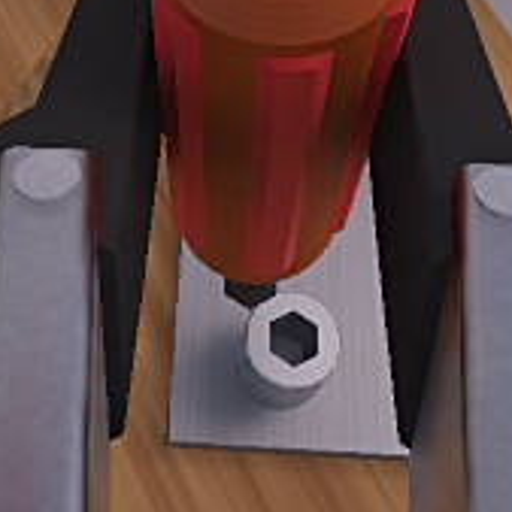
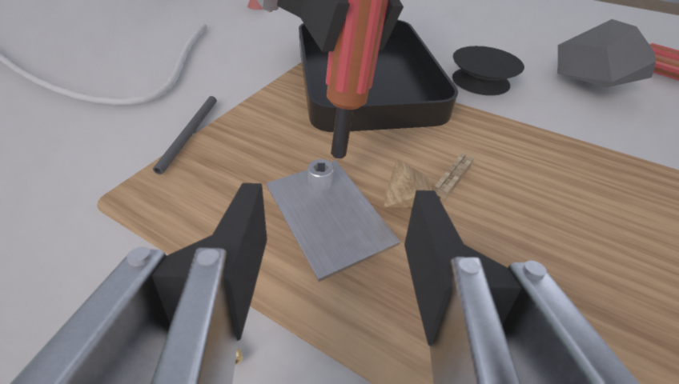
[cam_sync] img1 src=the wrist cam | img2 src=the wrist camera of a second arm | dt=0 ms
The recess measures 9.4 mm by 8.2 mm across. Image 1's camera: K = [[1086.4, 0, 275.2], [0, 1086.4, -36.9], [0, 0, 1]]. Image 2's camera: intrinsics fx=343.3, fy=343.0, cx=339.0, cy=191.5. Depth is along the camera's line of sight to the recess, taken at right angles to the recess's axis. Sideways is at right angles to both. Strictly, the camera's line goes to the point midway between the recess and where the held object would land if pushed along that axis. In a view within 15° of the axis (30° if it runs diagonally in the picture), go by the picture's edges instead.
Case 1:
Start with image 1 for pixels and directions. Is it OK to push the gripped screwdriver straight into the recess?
Not yet. Tilt the gripped screwdriver's rear end 6° right and 9° farther from the camera, pivoting on its leading end. Shift the gripped screwdriver 10 mm right. Then slide it straight in.
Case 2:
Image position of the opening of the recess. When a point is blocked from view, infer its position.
(293, 338)
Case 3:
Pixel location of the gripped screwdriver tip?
(250, 281)
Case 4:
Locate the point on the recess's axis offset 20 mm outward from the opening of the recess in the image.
(323, 294)
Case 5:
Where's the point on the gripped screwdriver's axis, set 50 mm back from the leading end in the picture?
(261, 158)
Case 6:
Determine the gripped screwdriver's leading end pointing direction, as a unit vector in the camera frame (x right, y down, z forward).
[-0.05, 0.54, 0.84]
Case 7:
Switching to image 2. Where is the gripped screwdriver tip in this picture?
(338, 155)
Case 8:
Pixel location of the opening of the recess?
(320, 167)
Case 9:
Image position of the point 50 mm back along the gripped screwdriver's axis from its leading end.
(350, 70)
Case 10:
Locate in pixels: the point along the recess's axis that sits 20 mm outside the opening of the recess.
(320, 140)
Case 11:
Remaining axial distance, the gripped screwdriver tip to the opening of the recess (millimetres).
10 mm
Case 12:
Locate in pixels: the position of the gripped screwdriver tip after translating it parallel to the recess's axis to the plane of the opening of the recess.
(337, 167)
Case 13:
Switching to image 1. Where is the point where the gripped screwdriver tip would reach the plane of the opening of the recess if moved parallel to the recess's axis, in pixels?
(239, 303)
